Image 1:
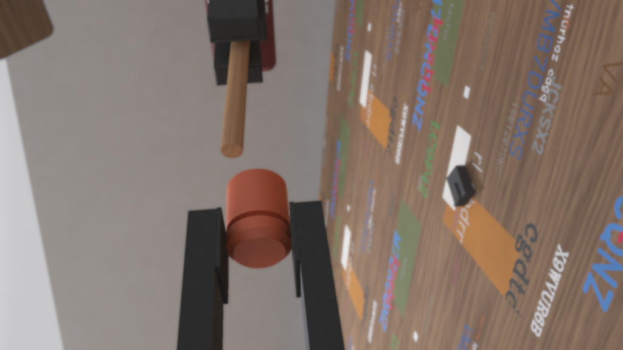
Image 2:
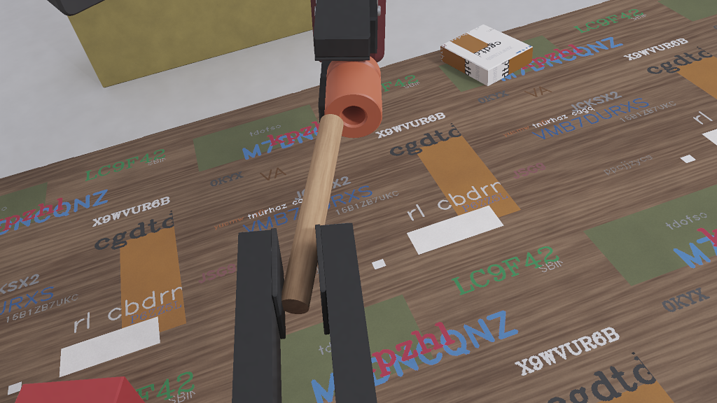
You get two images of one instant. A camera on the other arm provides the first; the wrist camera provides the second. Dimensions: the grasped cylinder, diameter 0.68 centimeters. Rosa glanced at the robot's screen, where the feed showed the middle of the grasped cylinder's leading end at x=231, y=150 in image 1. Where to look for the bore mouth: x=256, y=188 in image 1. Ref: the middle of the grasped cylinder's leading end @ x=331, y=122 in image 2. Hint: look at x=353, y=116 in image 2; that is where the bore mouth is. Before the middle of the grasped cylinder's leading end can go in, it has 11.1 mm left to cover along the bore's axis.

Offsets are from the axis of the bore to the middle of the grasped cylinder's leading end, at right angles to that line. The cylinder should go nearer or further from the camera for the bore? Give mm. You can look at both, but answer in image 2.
Further, 7 mm.

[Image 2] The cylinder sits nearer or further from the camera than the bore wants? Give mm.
Nearer, 7 mm.

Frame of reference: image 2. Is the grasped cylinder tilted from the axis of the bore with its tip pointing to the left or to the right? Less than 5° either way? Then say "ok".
right

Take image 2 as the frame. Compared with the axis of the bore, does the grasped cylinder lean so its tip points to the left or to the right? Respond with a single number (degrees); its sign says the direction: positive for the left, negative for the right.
-6

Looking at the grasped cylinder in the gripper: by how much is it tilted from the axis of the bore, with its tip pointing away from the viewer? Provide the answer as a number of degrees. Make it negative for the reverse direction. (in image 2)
-4

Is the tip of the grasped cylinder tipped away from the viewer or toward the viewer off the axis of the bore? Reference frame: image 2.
toward

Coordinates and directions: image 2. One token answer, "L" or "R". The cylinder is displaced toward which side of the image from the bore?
L
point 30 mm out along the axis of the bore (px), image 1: x=254, y=125
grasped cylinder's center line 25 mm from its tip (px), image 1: x=236, y=94
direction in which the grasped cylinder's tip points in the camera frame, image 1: [0.03, 0.79, -0.61]
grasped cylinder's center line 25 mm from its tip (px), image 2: x=318, y=189
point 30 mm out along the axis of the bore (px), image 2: x=352, y=186
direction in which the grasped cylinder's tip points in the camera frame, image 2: [0.11, -0.78, 0.62]
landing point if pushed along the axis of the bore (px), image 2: x=333, y=99
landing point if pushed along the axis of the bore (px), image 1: x=231, y=176
